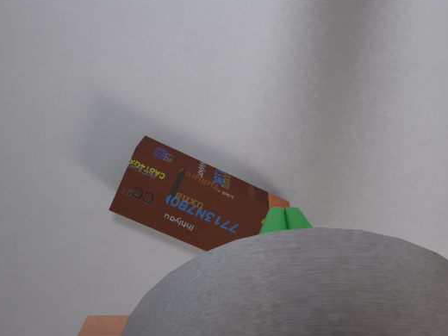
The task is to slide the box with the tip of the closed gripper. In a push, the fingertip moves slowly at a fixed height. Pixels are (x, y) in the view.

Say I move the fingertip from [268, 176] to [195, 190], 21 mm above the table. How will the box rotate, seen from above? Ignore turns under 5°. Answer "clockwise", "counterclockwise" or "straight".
counterclockwise
